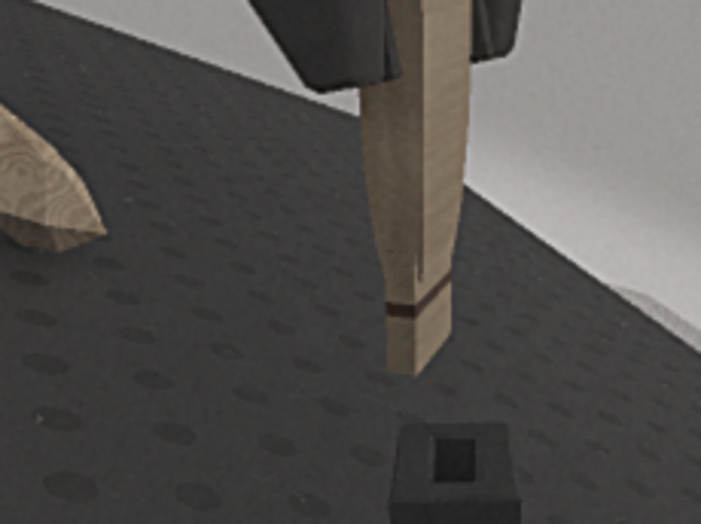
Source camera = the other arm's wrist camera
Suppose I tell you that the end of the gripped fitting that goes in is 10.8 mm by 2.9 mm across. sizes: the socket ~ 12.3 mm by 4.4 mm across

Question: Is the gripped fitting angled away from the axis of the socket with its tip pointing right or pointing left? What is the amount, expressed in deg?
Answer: left, 1°
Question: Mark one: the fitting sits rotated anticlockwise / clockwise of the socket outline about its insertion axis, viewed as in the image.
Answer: clockwise
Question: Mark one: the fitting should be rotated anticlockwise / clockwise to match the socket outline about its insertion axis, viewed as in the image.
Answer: anticlockwise
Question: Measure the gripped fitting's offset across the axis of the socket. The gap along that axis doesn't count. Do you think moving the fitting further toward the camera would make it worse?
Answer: No
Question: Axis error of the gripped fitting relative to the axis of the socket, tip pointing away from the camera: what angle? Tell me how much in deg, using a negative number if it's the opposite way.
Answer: +9
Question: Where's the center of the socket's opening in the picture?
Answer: (454, 455)
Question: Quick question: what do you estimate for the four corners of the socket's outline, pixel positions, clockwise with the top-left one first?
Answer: (433, 434), (474, 433), (478, 480), (431, 480)
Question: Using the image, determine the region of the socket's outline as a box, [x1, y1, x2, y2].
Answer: [431, 433, 478, 480]
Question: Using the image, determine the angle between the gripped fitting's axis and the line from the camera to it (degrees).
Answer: 65°
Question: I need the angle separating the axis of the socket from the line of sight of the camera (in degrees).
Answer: 68°
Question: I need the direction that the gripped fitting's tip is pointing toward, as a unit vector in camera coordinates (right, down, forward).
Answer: [-0.01, 0.90, 0.43]
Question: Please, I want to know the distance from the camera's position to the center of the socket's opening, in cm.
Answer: 9.4 cm
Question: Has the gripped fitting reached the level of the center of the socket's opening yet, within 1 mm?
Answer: no
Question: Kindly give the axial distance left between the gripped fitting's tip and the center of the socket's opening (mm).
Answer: 10.0 mm
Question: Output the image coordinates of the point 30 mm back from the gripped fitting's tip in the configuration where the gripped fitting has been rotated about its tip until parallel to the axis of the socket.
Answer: (412, 38)
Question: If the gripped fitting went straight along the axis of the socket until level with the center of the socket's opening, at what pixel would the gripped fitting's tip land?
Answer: (422, 446)
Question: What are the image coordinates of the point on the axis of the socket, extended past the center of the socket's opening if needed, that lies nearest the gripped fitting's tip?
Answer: (453, 360)
